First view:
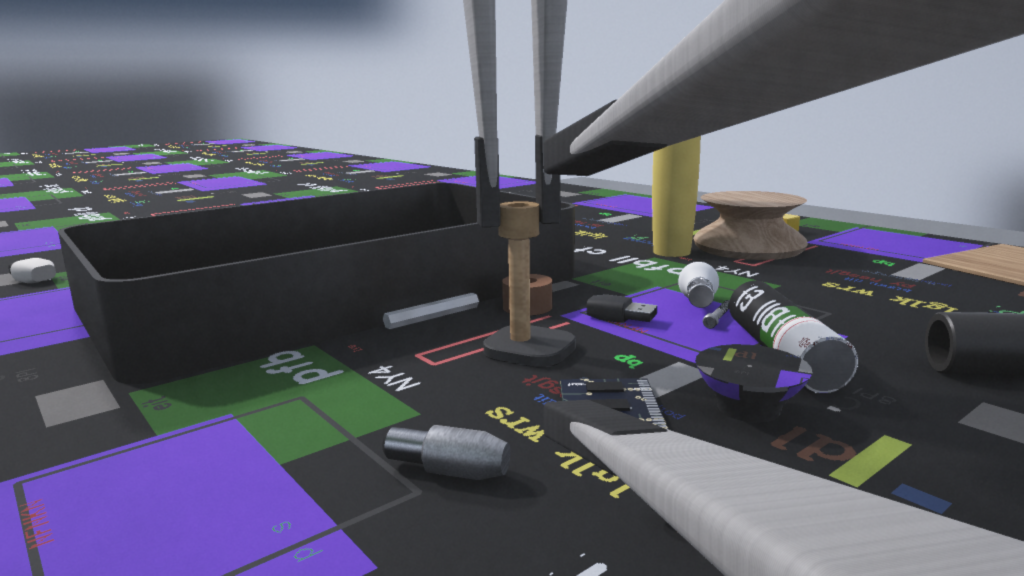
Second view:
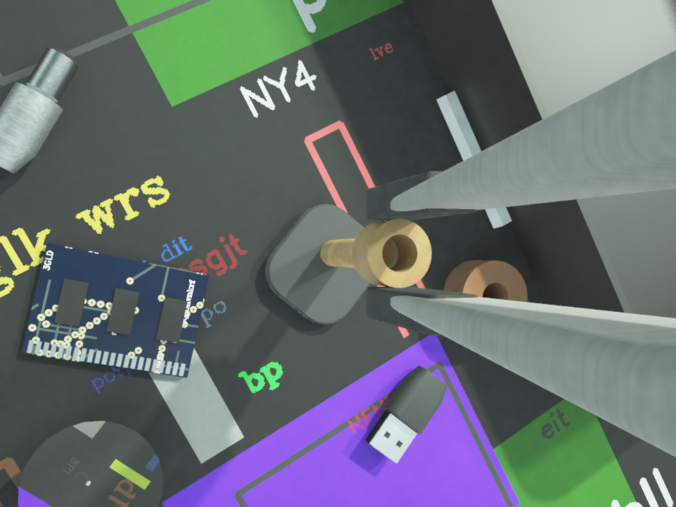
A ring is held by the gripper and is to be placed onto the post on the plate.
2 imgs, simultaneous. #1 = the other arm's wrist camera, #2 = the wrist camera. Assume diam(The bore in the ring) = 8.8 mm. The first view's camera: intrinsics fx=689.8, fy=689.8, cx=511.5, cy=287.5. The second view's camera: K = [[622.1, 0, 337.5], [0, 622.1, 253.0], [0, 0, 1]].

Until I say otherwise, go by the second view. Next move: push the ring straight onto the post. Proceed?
Yes. It's lined up and straight, so push it straight on.
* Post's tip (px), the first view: [518, 238]
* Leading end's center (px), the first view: [518, 234]
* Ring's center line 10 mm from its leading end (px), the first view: [518, 209]
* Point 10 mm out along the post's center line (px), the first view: [518, 212]
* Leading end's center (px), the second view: [382, 253]
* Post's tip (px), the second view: [379, 253]
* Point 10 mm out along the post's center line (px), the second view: [394, 253]
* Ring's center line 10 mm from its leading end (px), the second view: [397, 253]
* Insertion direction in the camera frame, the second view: [-0.29, 0.00, 0.96]
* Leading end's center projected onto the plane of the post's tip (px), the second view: [380, 253]
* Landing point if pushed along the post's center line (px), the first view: [519, 238]
